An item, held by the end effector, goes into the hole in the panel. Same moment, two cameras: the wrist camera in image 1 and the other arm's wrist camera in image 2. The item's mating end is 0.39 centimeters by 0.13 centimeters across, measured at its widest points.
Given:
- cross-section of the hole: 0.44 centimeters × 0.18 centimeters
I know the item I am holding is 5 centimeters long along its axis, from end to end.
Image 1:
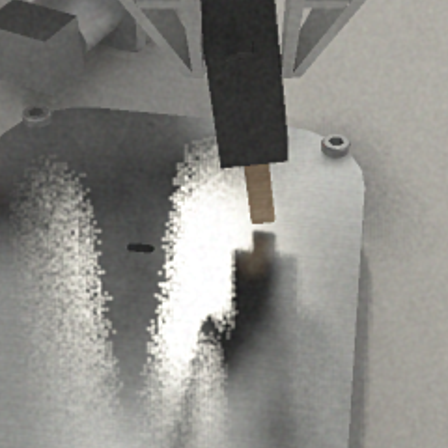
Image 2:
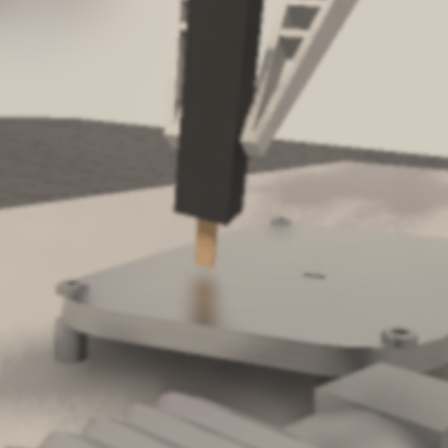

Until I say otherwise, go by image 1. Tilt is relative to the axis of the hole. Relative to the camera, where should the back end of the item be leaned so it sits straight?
Toward the camera

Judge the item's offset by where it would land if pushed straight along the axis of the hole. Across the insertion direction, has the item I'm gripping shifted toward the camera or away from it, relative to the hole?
It has shifted away from the camera.

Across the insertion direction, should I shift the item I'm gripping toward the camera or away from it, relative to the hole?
I should shift it toward the camera.

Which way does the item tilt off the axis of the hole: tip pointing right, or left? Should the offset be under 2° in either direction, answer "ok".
Right

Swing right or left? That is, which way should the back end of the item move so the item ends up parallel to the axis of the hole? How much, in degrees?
8° right

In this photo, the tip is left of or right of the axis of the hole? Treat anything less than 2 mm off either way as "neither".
Right

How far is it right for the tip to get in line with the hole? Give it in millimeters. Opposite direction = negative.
-19.1
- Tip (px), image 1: (263, 221)
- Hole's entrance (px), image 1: (140, 247)
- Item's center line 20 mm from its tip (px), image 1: (247, 89)
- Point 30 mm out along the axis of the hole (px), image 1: (122, 60)
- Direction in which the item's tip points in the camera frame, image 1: [0.13, 0.77, 0.62]
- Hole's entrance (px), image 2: (314, 275)
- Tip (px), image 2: (204, 264)
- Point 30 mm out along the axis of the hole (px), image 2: (321, 108)
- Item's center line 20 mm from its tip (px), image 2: (213, 160)
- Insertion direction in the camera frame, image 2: [-0.05, 0.99, 0.09]
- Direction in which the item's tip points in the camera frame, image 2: [-0.14, 0.92, 0.36]
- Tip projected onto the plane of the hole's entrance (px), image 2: (203, 271)
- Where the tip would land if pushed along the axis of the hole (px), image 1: (262, 228)

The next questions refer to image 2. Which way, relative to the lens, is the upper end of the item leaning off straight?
Toward the lens

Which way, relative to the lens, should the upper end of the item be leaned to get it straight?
Away from the lens
